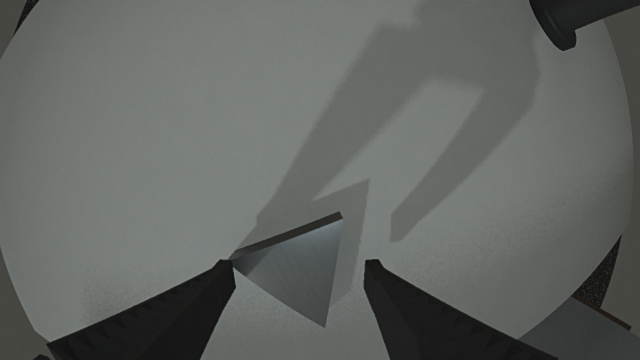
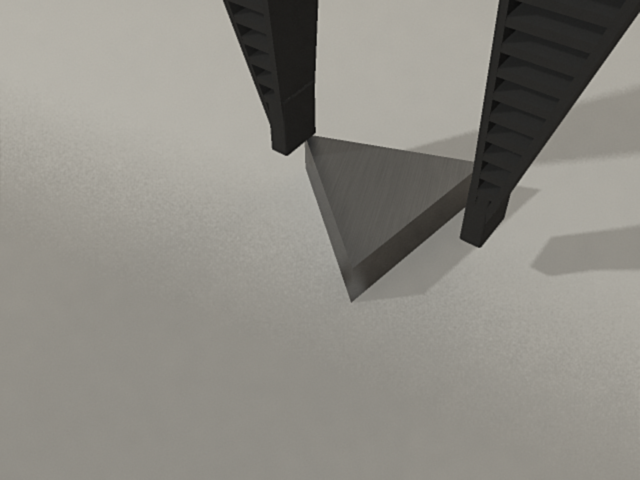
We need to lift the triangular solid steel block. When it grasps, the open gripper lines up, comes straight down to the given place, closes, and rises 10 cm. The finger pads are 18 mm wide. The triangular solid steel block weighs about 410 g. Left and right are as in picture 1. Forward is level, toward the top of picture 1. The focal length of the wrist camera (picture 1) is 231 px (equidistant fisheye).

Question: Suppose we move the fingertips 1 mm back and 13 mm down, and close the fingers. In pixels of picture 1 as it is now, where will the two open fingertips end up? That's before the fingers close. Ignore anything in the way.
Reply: [239, 266] and [359, 266]

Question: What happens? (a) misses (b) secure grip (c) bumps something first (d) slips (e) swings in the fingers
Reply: c

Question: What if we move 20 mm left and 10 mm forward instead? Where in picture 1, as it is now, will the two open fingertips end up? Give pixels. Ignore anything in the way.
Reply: [204, 257] and [332, 261]

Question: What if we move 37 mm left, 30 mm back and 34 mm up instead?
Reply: [171, 333] and [303, 350]

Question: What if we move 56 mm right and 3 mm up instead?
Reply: [324, 280] and [445, 267]
